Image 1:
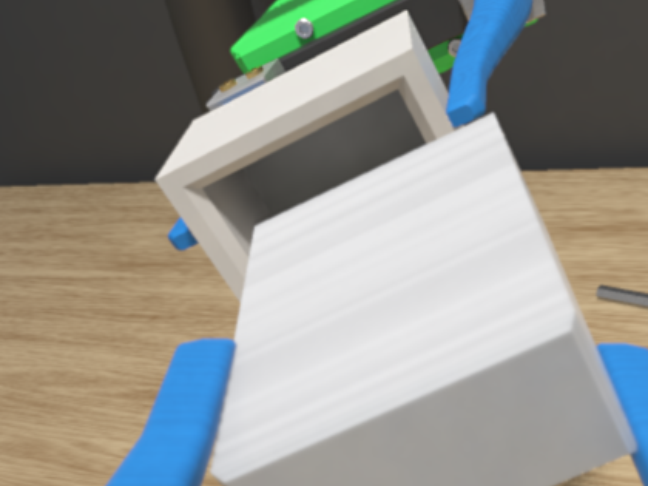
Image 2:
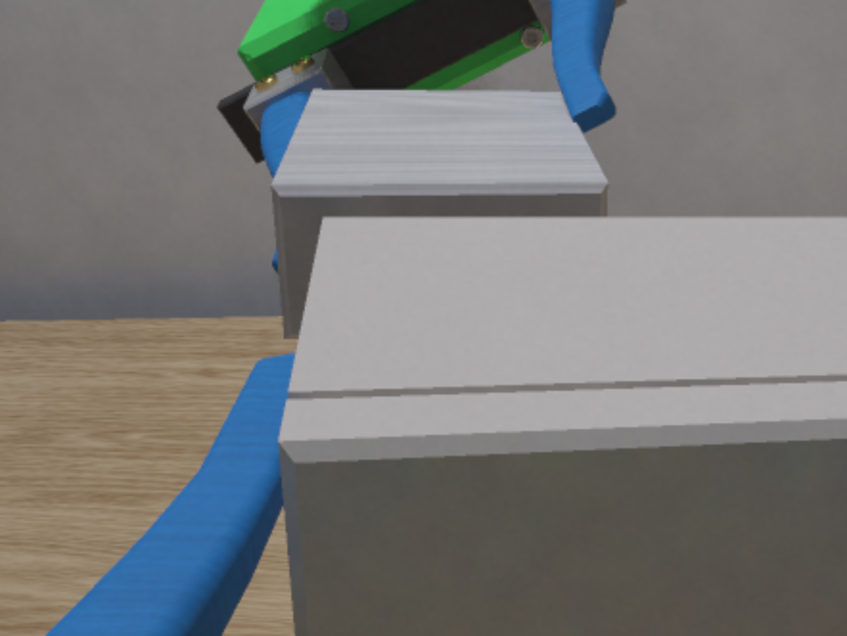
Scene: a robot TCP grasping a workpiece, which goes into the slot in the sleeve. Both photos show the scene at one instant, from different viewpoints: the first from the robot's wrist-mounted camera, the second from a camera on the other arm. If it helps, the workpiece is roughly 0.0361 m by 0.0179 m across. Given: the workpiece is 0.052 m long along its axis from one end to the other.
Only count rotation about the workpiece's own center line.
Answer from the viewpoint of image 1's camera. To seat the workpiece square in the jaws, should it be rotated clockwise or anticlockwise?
Clockwise
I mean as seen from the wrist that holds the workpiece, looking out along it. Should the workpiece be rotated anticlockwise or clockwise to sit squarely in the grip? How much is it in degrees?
Clockwise, 28°
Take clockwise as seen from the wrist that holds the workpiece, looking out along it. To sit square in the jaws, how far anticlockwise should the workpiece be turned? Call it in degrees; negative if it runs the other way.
-28
